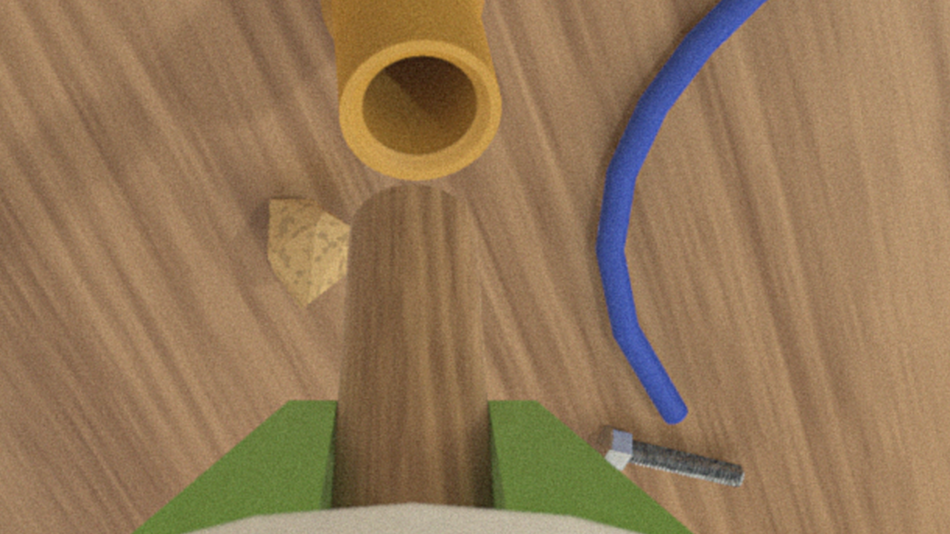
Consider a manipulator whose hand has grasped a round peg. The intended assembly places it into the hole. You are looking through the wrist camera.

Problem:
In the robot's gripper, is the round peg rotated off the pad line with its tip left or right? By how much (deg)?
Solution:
0 degrees
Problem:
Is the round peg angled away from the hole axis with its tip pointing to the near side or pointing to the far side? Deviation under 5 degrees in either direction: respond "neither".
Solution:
neither
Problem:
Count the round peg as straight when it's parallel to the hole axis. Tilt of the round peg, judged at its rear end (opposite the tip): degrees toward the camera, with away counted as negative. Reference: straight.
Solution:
2°
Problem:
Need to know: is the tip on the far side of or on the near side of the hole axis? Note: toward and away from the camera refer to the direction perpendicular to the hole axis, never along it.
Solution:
near side
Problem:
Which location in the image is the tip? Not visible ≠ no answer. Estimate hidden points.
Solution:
(412, 229)
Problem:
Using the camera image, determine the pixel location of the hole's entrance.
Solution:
(420, 112)
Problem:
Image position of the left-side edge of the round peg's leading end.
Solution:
(363, 235)
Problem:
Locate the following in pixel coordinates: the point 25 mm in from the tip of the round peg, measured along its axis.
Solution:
(412, 341)
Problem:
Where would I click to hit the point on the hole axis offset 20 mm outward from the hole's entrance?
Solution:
(431, 180)
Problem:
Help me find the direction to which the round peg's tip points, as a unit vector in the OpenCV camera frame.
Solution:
[0.00, -0.50, 0.87]
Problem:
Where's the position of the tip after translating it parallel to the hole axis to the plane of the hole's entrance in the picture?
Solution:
(395, 98)
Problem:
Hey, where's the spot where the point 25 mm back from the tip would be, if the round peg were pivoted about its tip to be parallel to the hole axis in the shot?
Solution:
(427, 344)
